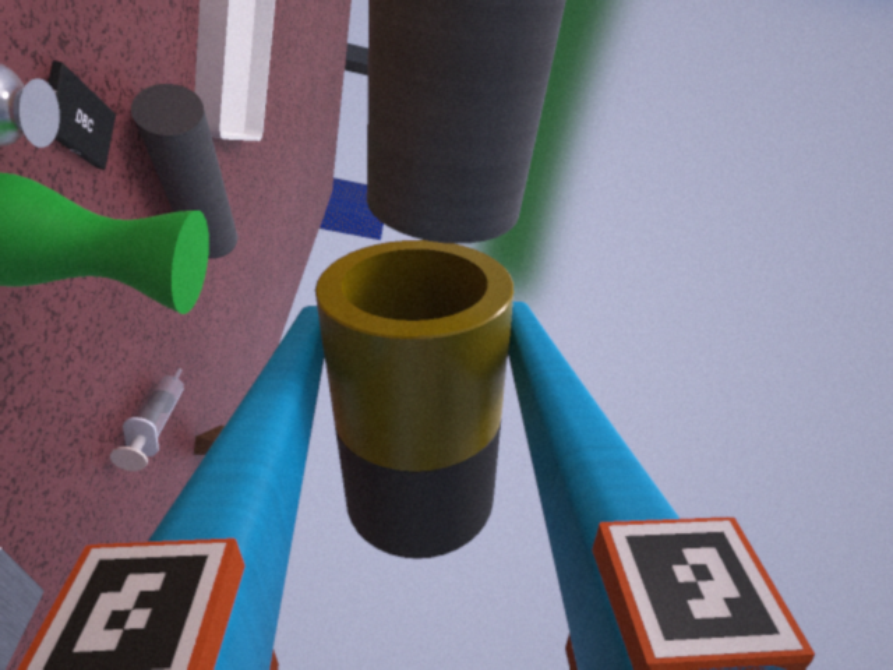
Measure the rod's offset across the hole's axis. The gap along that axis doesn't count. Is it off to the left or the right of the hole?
right

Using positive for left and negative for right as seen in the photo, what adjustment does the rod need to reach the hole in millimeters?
+6 mm

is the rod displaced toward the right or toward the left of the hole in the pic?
toward the right

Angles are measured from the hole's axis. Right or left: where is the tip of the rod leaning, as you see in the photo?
left

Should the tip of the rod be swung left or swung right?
It should be swung right.

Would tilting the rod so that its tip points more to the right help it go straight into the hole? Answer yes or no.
yes

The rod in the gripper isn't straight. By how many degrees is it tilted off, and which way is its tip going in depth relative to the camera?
7°, tip away from the camera

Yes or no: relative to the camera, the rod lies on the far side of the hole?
Yes

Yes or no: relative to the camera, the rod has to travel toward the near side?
Yes

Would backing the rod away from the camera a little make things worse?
Yes
